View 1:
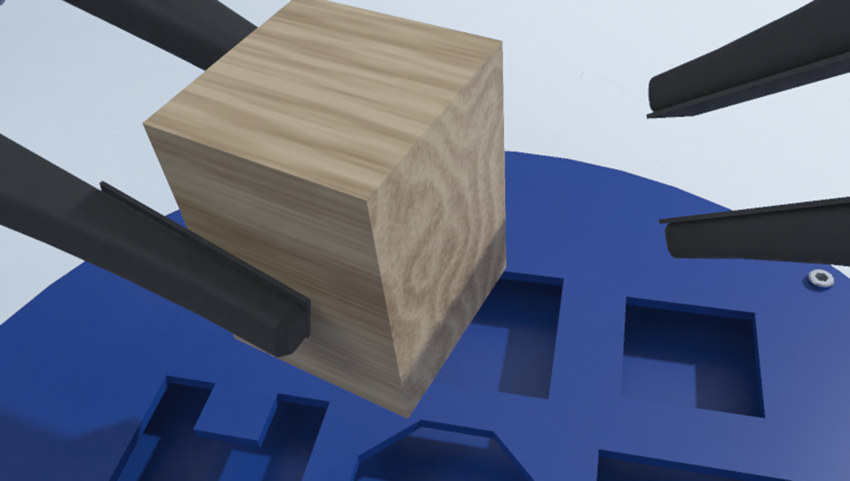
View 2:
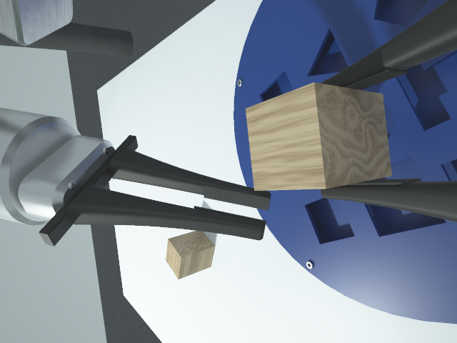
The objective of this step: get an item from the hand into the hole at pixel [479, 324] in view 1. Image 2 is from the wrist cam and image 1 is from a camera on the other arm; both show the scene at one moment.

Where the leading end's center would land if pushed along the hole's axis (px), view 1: [391, 432]
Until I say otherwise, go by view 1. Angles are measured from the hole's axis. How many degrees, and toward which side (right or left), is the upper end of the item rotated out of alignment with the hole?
2.3° to the left
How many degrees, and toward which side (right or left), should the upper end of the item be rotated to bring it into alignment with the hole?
2.3° to the right
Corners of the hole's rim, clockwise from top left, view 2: [353, 180], [412, 156], [446, 222], [379, 236]
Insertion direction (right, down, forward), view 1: [0.05, 0.71, 0.70]
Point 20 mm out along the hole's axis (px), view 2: [377, 205]
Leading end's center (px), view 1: [373, 302]
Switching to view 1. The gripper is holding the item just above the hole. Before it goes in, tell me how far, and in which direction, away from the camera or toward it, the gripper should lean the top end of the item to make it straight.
2.2 degrees, away from the camera
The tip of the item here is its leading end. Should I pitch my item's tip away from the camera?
No.
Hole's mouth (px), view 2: [394, 198]
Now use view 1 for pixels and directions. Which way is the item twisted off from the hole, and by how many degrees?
Clockwise, 17.6°
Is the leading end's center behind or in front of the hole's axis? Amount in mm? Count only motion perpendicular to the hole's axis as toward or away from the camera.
30 mm in front
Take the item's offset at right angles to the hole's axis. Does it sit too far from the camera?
No.
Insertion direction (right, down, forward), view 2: [0.80, -0.13, 0.59]
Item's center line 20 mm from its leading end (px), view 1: [357, 225]
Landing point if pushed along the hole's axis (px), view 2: [391, 135]
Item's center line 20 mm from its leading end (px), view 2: [324, 142]
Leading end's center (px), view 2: [349, 141]
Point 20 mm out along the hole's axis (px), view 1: [479, 268]
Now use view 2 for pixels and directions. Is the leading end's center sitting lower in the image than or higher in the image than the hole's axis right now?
Higher
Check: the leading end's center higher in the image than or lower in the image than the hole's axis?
Higher
